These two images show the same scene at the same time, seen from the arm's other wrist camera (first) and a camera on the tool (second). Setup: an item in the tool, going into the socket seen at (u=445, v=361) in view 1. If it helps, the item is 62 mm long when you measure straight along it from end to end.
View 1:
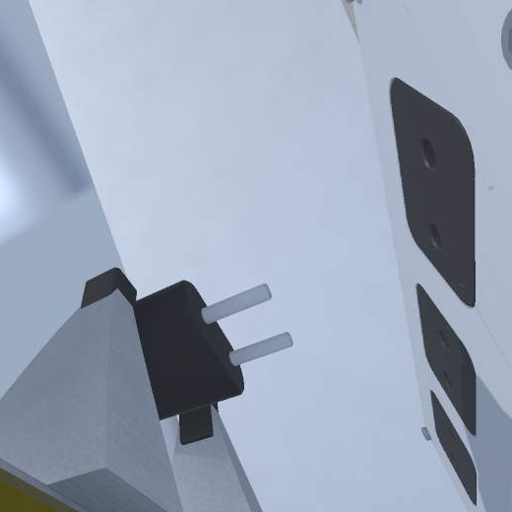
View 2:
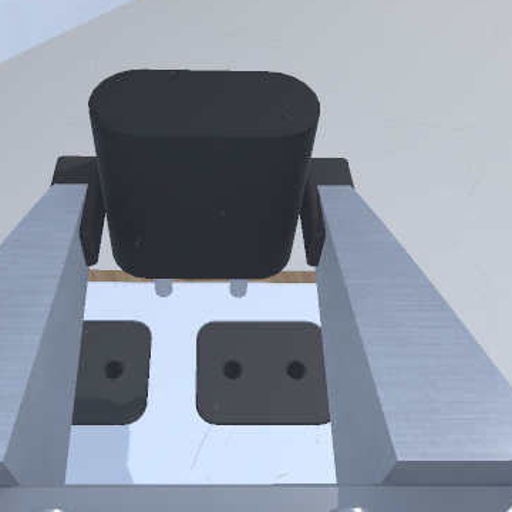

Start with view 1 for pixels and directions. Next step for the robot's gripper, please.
Move the item 26 mm toward the bottom of the picture and 25 mm further from the camera. Then slide it straight in.
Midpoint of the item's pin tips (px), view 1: (280, 315)
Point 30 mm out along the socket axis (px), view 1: (336, 393)
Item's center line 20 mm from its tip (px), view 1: (211, 341)
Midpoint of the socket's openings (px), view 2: (80, 369)
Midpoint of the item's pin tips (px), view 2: (201, 291)
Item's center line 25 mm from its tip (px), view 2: (202, 229)
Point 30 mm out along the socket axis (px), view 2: (63, 316)
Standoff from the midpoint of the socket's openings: 36 mm
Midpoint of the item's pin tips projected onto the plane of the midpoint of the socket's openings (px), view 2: (200, 356)
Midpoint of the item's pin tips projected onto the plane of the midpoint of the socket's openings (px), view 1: (429, 259)
